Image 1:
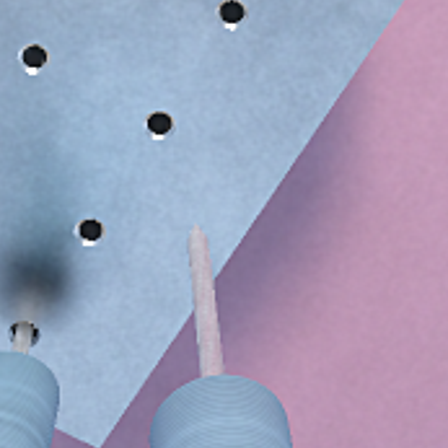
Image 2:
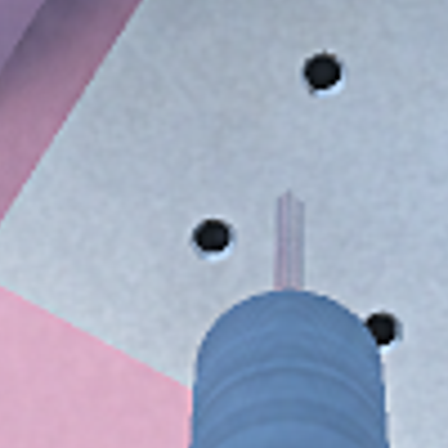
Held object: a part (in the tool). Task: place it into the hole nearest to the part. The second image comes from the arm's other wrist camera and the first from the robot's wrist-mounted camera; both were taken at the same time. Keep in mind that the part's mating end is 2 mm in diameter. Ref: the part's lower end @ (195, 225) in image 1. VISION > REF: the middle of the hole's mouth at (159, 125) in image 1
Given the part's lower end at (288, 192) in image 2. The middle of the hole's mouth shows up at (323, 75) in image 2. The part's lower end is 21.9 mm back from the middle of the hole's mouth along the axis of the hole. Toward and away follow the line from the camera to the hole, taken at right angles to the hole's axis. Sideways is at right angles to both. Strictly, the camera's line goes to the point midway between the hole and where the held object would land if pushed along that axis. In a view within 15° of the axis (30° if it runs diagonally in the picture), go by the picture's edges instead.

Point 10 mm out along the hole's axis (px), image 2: (340, 119)
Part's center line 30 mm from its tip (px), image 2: (288, 373)
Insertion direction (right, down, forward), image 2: [0.00, -0.38, 0.93]
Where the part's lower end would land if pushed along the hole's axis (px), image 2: (256, 89)
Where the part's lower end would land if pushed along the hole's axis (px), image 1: (205, 116)

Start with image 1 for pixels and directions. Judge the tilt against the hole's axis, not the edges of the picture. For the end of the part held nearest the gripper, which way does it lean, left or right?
right

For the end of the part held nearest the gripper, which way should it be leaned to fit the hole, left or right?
left

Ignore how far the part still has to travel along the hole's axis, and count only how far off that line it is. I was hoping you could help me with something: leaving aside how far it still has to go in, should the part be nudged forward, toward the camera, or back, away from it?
back

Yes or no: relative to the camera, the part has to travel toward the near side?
No

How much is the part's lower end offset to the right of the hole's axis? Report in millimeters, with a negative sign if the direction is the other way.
5
